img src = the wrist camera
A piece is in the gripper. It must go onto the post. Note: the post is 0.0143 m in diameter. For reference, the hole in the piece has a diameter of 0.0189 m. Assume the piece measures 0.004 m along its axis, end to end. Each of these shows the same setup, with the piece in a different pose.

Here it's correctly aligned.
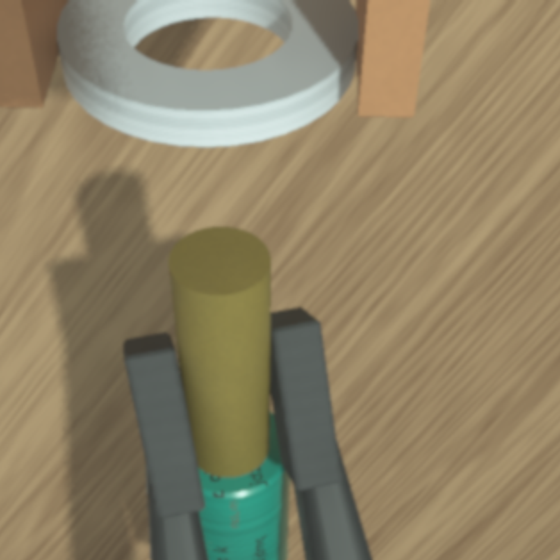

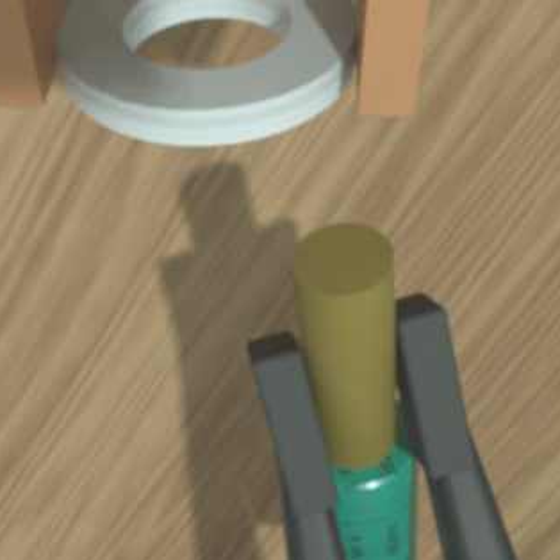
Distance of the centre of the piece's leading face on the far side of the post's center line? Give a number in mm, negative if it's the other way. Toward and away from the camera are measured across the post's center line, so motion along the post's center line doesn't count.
3.1
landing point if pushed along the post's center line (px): (246, 257)

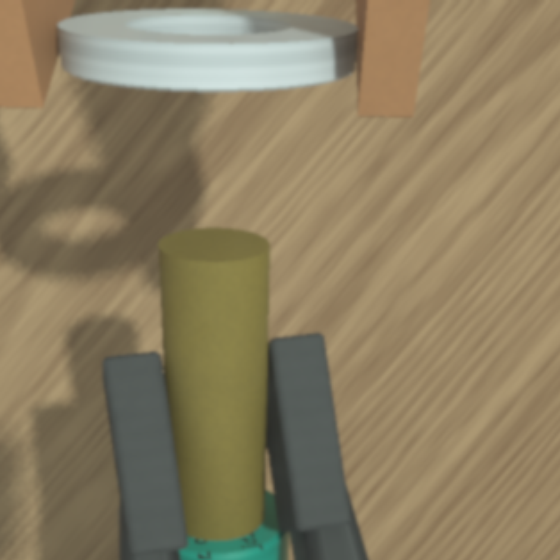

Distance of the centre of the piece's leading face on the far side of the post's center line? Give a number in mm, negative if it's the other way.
-1.7
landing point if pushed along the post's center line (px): (212, 247)

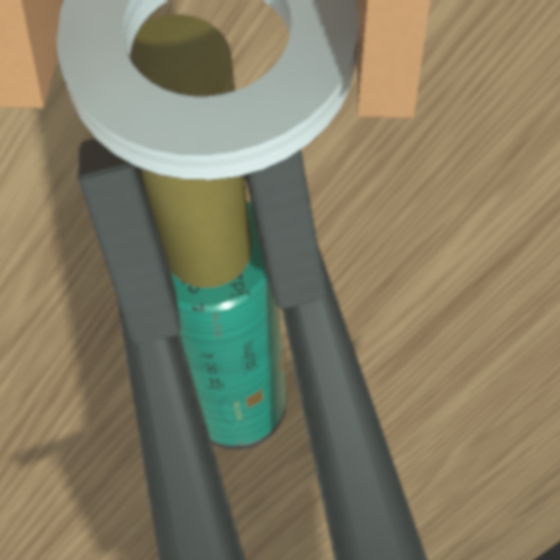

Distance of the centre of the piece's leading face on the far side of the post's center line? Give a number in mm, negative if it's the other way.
-3.5
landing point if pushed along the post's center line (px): (214, 81)

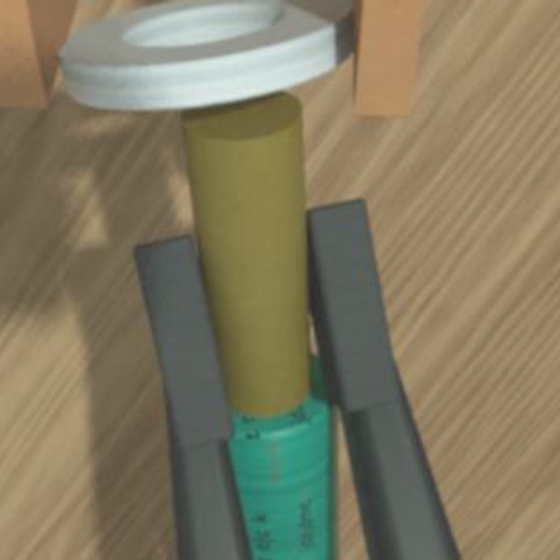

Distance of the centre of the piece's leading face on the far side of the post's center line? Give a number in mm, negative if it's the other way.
2.0
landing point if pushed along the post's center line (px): (214, 106)

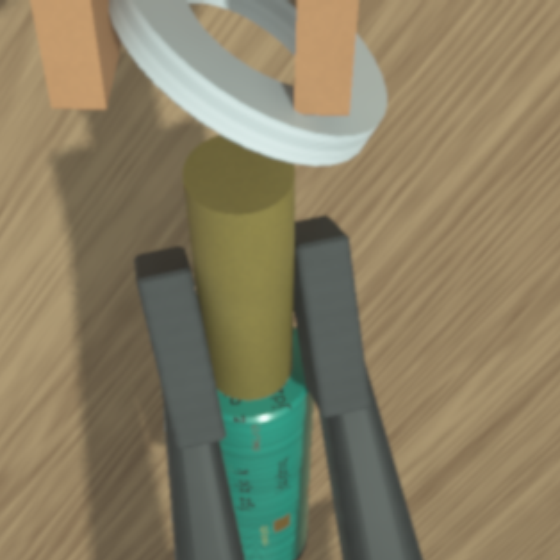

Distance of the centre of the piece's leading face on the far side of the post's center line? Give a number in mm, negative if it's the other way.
2.6
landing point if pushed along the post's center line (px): (247, 156)

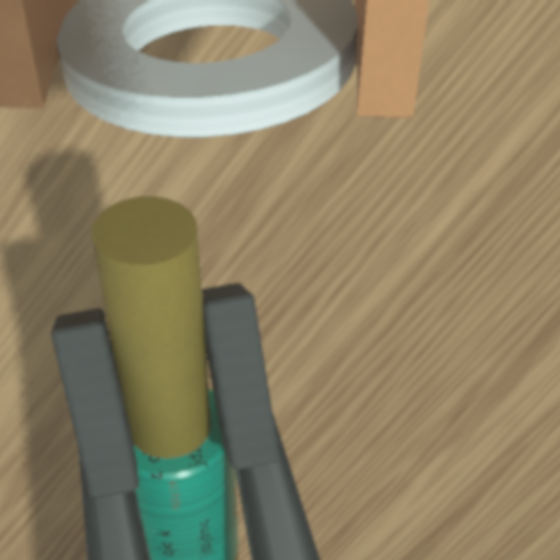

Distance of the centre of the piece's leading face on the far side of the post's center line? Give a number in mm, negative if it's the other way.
-1.5
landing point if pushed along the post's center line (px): (218, 231)

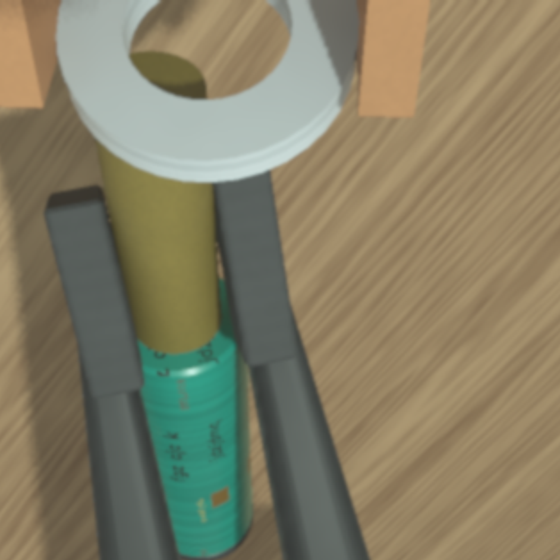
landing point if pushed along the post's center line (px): (212, 89)
